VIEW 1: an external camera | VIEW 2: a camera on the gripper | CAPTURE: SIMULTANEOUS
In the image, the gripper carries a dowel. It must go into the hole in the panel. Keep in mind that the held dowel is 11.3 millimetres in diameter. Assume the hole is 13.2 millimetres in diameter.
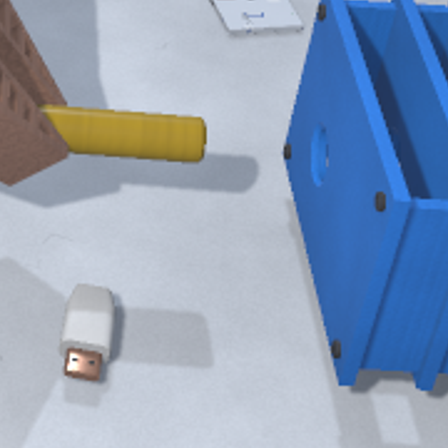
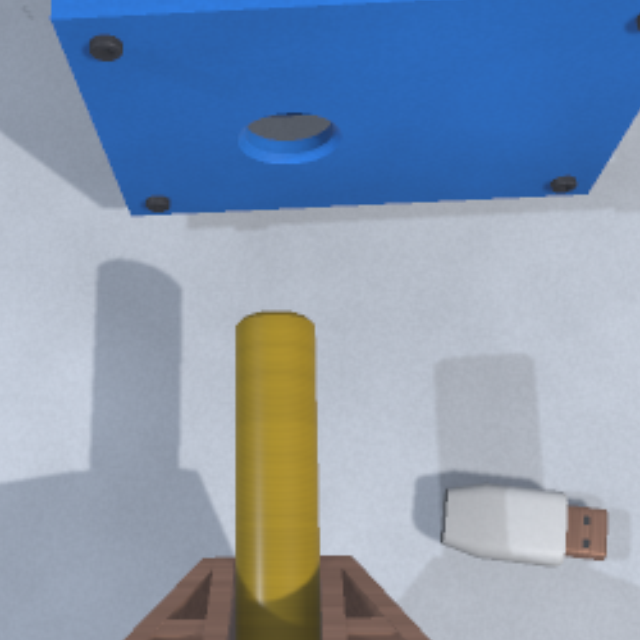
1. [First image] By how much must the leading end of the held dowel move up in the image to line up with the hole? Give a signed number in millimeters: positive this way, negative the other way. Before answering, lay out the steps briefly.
Tip at [202, 140], hole at [319, 154]
Gap along the axis ≈ 27.9 mm
Pushed straight in, it lands at [316, 147]
Its miss has a component of 6.4 px up in the image
Scale that way ≈ 4.14 px/mm
Offset = 6.4 / 4.14 = 1.5 mm
Answer: -1.5
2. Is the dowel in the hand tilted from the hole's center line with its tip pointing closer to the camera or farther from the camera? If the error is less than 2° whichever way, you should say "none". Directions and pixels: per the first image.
none
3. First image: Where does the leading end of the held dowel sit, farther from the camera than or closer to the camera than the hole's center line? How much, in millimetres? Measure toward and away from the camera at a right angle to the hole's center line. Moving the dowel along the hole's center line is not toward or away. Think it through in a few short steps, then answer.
The first image: tip at [202, 140], hole at [319, 154]
The second image: tip at [275, 321], hole at [289, 139]
Let g be the gap along the axis, d the offset away from the first image's camera, and s the offset downward in the first image
s ≈ -1.5 mm
In the first image it looks 27.7 mm out along the axis: 0.97 g + 0.26 d = 27.7
In the second image it looks -3.2 mm across the axis (right is positive): -0.77 d + 0.64 s = -3.2
Solving: g = 27.8 mm, d = 2.9 mm
Answer: 2.9 mm farther
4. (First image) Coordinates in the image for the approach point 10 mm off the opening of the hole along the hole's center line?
[278, 151]
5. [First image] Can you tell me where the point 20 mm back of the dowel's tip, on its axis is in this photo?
[121, 134]
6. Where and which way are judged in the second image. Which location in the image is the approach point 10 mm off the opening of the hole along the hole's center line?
[292, 202]
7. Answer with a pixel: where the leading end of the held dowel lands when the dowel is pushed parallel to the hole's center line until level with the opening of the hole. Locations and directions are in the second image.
[268, 143]
